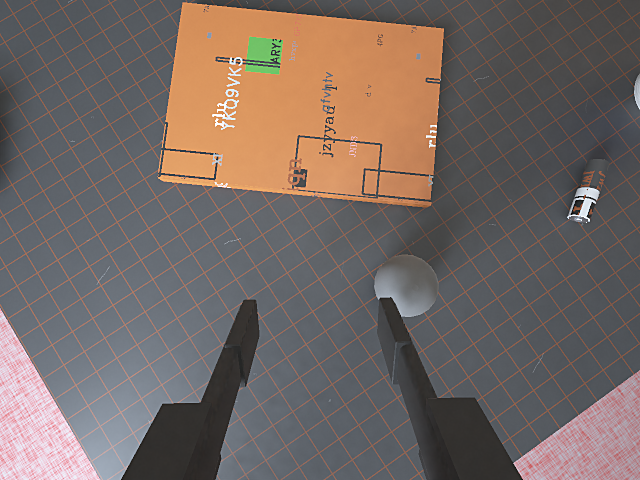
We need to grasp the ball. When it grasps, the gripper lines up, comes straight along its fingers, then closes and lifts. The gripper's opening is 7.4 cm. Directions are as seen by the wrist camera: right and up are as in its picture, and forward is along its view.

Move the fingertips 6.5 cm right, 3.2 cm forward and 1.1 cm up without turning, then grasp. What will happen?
It's held firmly, and lifts cleanly.

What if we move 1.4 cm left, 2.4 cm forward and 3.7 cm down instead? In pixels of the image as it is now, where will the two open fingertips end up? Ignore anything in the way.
(245, 362) and (351, 360)

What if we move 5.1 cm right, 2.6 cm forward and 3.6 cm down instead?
(338, 359) and (443, 357)
